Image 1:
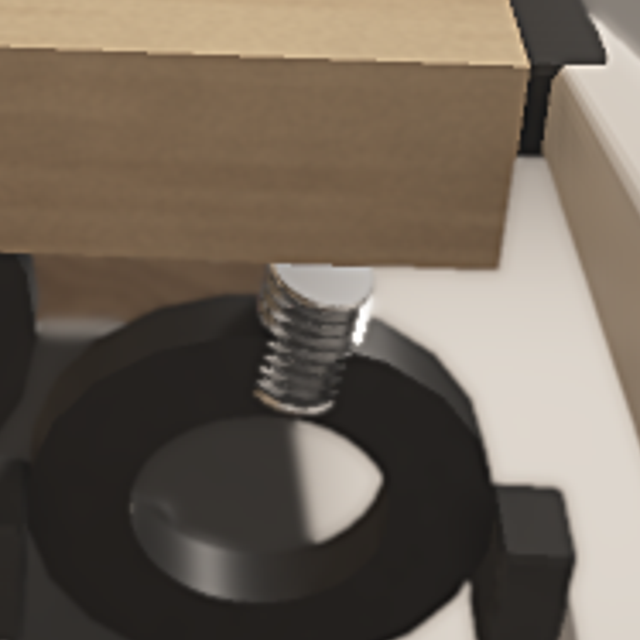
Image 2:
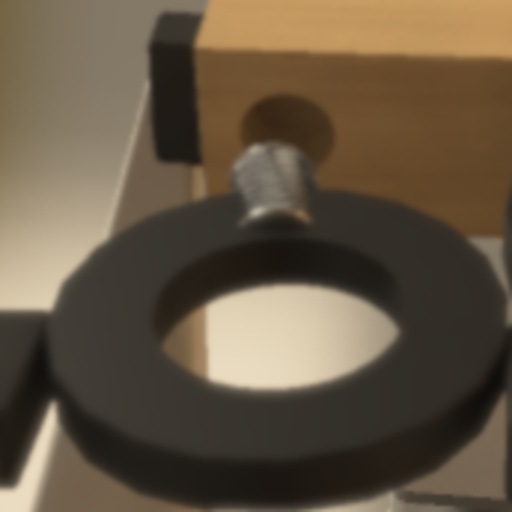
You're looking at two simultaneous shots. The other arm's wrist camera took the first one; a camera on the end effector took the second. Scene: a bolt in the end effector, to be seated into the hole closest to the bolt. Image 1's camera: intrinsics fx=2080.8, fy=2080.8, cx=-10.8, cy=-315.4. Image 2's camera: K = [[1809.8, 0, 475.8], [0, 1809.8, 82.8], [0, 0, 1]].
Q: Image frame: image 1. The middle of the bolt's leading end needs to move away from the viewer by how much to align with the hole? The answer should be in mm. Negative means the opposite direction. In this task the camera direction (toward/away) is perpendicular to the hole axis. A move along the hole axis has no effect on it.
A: -3.1
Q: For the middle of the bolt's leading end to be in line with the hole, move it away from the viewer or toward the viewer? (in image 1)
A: toward
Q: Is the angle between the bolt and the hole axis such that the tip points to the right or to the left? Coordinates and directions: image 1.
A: right
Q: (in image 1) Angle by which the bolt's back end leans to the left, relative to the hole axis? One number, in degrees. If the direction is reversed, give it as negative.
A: 9
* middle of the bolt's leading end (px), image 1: [323, 268]
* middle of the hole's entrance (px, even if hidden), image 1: [345, 156]
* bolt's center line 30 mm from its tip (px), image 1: [236, 555]
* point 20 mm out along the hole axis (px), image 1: [322, 381]
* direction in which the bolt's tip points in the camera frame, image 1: [0.15, -0.88, -0.45]
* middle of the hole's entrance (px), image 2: [287, 135]
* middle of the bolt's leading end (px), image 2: [273, 180]
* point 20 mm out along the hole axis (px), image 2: [261, 260]
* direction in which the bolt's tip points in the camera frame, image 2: [-0.12, -0.48, 0.87]
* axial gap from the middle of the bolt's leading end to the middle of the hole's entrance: 12.4 mm
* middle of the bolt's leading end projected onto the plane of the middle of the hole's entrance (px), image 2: [288, 106]
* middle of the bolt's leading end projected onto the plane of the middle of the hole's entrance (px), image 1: [337, 127]
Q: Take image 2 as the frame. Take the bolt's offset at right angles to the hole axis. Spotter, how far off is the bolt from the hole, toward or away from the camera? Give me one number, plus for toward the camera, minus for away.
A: +3.2 mm
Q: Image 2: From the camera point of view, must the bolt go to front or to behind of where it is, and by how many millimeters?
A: To behind, 3.2 mm
